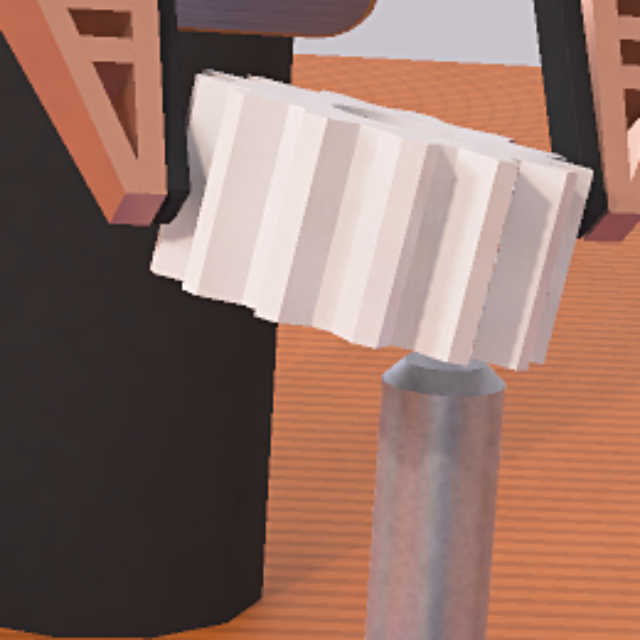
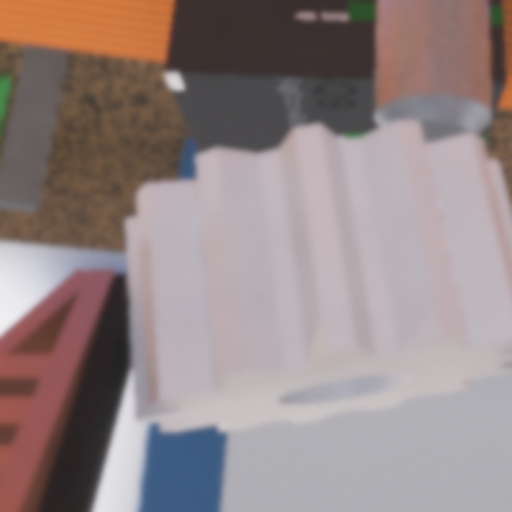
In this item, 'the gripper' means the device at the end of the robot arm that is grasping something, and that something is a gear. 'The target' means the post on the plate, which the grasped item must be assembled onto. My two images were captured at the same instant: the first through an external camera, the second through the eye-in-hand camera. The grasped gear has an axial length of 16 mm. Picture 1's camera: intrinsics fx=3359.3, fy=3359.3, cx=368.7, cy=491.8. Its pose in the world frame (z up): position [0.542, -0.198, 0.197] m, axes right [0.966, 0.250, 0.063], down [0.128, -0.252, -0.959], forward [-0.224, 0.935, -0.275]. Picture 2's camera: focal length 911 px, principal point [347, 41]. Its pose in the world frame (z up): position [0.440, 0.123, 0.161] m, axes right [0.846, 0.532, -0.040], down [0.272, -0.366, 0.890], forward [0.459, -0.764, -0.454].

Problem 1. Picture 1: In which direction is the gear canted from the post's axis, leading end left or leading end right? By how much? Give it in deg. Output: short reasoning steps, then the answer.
Leading end at [347, 313]
10 mm back along its center line: [377, 191]
If it were straight, that would be at [355, 190]
The difference has a component of 22.5 px right
At about 12.65 px/mm, that's 22.5 / 12.65 = 1.8 mm
Its rear end leans asin(1.8 / 10) = 10° that way, so its leading end points left
Final answer: Left, 10°
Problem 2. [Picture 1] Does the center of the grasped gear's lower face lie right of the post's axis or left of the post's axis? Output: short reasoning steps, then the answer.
Leading end at [347, 313], post at [445, 360]
Gap along the axis ≈ 4.9 mm
Pushed straight on, it lands at [343, 373]
Its miss has a component of 100.8 px left
Scale that way ≈ 12.33 px/mm
Offset = 100.8 / 12.33 = 8.2 mm
Final answer: Left
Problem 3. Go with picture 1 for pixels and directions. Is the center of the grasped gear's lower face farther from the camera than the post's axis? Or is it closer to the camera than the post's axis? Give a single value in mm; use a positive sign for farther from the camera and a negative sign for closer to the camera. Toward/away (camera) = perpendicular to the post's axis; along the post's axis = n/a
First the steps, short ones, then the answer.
Picture 1: leading end at [347, 313], post at [445, 360]
Picture 2: leading end at [315, 200], post at [433, 136]
Let g be the gap along the axis, d the offset away from picture 1's camera, and s the offset to the right in picture 1
s ≈ -8.2 mm
In picture 1 it looks 3.2 mm out along the axis: 0.97 g + 0.24 d = 3.2
In picture 2 it looks 5.6 mm out along the axis: 0.93 g - 0.33 d + 0.15 s = 5.6
Solving: g = 5.0 mm, d = -6.7 mm
Final answer: -6.7
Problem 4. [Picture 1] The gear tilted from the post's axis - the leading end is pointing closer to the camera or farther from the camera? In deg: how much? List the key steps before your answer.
If it were straight, the gear would be seen about 77° from end-on
It's seen about 83° from end-on
Its rear end leans 83 - 77 = 6° farther from the camera, so its leading end points closer to the camera
Final answer: Closer, 6°
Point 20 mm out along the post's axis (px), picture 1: [462, 119]
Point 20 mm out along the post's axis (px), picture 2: [433, 383]
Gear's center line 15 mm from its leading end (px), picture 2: [343, 379]
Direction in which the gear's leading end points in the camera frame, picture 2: [-0.16, -0.86, 0.48]
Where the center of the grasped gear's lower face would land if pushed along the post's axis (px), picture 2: [319, 147]
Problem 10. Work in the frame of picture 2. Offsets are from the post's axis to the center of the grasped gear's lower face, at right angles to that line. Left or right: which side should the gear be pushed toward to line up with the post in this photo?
right
